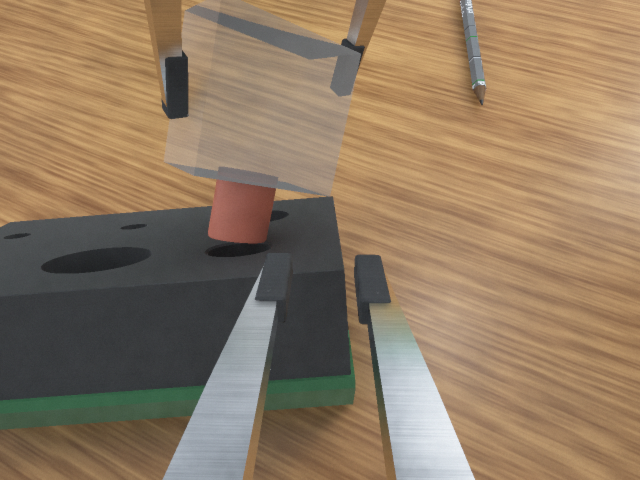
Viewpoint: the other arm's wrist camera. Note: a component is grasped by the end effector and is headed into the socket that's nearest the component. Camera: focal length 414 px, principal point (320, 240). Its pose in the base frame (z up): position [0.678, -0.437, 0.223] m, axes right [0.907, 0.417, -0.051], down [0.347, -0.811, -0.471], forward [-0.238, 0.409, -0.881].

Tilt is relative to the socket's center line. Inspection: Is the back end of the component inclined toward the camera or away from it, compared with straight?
The back end is inclined 8° away from the camera.
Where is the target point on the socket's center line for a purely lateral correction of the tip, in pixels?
(237, 238)
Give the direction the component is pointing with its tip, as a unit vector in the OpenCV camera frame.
[-0.21, 0.96, 0.19]
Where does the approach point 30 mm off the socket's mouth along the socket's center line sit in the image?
(226, 175)
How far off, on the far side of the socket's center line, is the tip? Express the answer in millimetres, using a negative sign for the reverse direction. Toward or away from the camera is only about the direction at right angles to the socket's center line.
0
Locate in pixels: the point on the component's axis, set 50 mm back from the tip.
(260, 111)
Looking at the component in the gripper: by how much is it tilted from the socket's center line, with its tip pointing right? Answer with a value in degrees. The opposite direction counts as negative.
-19
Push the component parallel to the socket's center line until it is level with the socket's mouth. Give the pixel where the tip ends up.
(239, 248)
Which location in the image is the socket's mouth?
(238, 248)
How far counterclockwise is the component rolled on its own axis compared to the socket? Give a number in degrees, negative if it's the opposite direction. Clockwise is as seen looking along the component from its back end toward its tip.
34
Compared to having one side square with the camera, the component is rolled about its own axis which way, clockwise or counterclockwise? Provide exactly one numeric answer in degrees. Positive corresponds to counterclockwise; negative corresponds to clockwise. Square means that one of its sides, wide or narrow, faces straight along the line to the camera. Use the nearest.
26
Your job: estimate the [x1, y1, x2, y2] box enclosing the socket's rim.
[206, 241, 270, 256]
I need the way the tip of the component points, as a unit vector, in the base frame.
[0.10, -0.79, -0.60]
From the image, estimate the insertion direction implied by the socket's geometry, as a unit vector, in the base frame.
[0.30, -0.55, -0.78]
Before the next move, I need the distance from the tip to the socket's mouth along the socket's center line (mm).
4 mm
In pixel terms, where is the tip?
(237, 238)
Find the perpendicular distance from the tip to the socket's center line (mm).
0 mm
